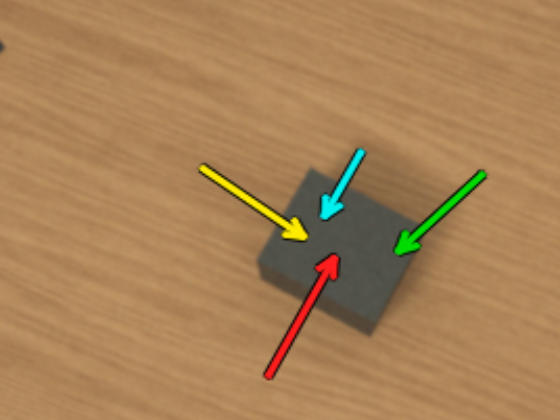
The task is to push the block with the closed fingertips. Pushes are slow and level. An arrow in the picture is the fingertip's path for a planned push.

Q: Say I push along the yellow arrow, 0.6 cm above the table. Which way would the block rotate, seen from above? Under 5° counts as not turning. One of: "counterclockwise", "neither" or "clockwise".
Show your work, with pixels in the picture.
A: The push goes from [202, 168] to [303, 236].
In the picture, it goes mostly right.
The center of mass is at [340, 254]. Projected to the push's height, it's at [340, 260].
The push's line passes through the center of mass.
Pushing right, through the center of mass, slides it with almost no turn.
Answer: neither
